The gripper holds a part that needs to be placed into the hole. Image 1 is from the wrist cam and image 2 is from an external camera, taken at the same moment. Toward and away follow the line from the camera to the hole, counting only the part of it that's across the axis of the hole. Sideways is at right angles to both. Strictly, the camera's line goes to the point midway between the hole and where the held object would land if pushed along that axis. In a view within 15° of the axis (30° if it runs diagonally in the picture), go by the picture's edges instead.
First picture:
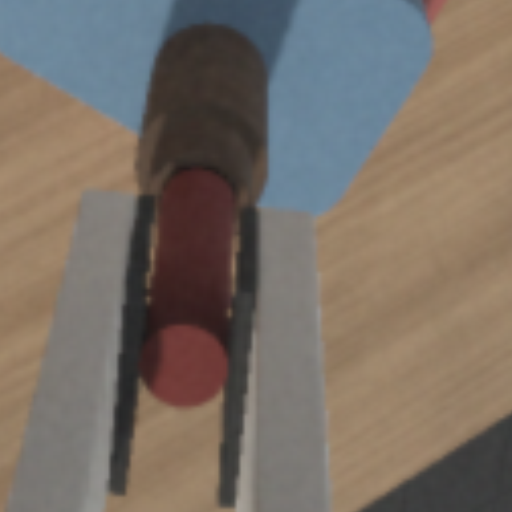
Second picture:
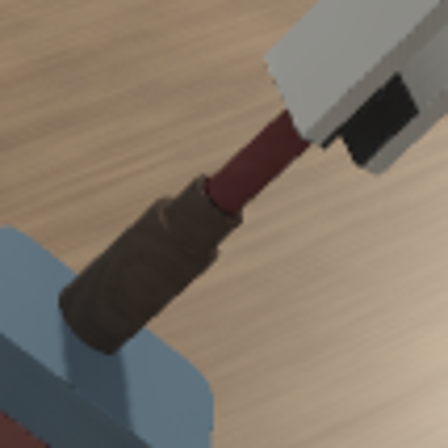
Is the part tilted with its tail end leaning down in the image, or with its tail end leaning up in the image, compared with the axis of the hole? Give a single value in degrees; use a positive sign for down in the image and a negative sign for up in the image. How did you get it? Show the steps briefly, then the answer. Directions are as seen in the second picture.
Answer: Leading end at (222, 197)
20 mm back along its center line: (292, 131)
If it were straight, that would be at (292, 131)
The difference has a component of 0.2 px down in the image
At about 5.26 px/mm, that's 0.2 / 5.26 = 0.0 mm
Its tail end leans asin(0.0 / 20) = 0° that way
=> 0

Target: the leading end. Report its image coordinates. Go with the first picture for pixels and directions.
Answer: (198, 203)

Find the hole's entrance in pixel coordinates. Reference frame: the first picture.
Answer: (198, 202)

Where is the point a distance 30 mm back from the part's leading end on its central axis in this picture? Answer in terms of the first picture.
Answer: (186, 337)

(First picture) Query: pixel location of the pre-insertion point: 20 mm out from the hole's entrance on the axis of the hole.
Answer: (190, 286)

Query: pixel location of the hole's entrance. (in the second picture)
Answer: (221, 198)

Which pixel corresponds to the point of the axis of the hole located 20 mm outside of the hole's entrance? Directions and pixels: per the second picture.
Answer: (292, 132)

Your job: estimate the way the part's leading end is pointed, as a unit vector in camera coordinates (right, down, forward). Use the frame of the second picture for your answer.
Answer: [-0.68, 0.62, 0.39]

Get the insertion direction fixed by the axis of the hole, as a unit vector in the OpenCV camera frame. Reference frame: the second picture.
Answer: [-0.68, 0.62, 0.38]

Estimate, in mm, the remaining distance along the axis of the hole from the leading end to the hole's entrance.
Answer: 0.2 mm

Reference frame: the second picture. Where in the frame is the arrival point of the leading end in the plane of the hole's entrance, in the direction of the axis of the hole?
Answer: (221, 197)

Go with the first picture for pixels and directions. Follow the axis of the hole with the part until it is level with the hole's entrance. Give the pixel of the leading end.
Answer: (198, 203)
